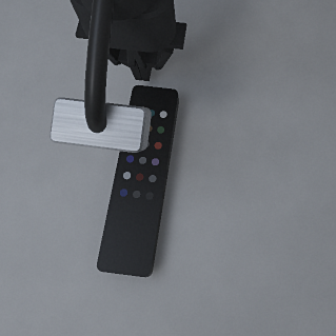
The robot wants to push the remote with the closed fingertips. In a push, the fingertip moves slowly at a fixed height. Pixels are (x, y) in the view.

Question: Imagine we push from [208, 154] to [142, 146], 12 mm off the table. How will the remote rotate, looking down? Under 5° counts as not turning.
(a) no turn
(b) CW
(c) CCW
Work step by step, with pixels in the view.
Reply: In the view, it goes mostly left.
The center of mass is at [141, 175].
The push's line passes above the center of mass.
Pushing left, above the center of mass, turns it counterclockwise.
Answer: c
